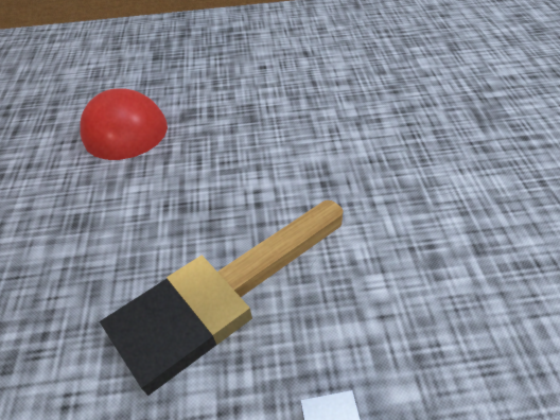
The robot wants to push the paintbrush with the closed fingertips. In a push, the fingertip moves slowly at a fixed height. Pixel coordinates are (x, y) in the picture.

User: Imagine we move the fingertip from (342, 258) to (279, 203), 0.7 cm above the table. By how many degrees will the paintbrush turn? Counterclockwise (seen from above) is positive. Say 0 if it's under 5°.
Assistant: 32
